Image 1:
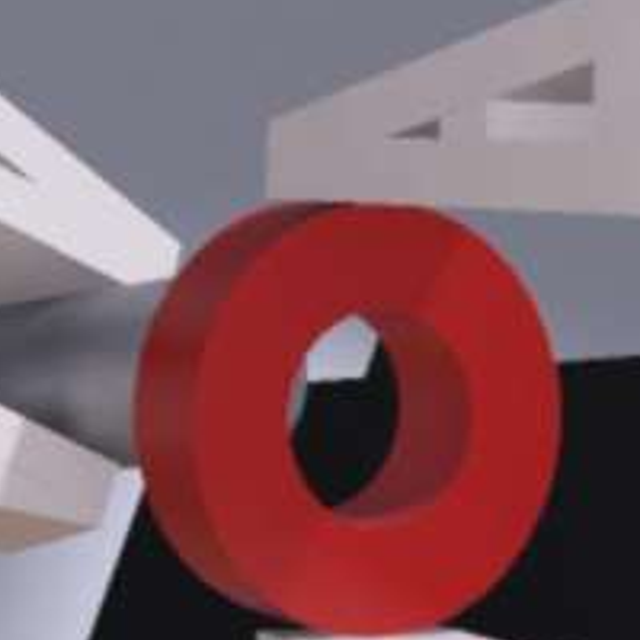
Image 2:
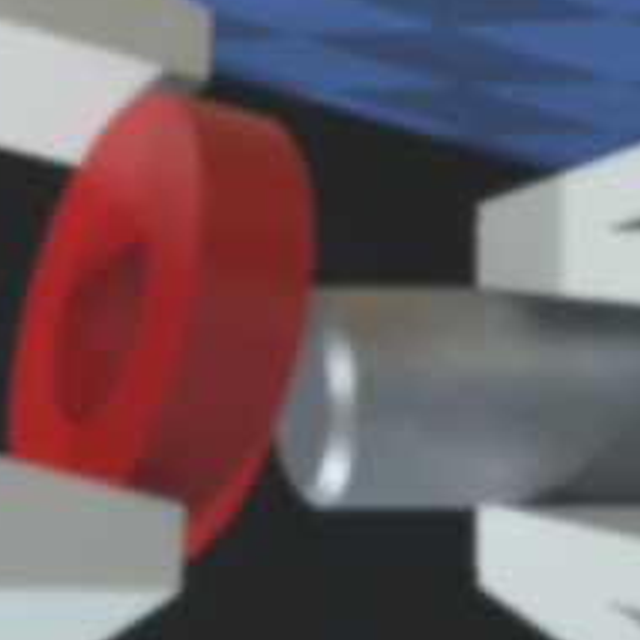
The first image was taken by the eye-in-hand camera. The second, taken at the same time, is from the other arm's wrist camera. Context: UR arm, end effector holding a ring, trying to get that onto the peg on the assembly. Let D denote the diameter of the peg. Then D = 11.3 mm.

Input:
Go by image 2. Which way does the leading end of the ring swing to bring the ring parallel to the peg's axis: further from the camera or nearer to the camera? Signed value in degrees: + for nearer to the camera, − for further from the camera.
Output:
6
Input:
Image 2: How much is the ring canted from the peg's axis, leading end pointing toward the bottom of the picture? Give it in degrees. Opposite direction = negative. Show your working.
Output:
Leading end at (206,341)
10 mm back along its center line: (26,294)
If it were straight, that would be at (15,341)
The difference has a component of 46.7 px toward the top of the picture
At about 19.37 px/mm, that's 46.7 / 19.37 = 2.4 mm
Its tail end leans asin(2.4 / 10) = 14° that way, so its leading end points toward the bottom of the picture
Answer: 14
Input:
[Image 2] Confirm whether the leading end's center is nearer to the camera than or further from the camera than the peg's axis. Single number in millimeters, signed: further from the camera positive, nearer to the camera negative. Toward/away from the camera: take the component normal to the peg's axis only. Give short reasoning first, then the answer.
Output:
Image 2: leading end at (206,341), peg at (300,397)
Image 1: leading end at (312,407), peg at (248,361)
Let g be the gap along the axis, d the offset away from image 2's camera, and s the offset downward in image 2
s ≈ -2.9 mm
In image 2 it looks 4.6 mm out along the axis: 0.95 g + 0.31 d = 4.6
In image 1 it looks 3.0 mm across the axis (down is positive): 0.46 d - 0.89 s = 3.0
Solving: g = 4.5 mm, d = 0.9 mm
Answer: 0.9
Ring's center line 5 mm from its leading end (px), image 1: (369,417)
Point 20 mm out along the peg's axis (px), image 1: (539,324)
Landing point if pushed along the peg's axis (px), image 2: (293,341)
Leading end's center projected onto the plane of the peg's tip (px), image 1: (251,413)
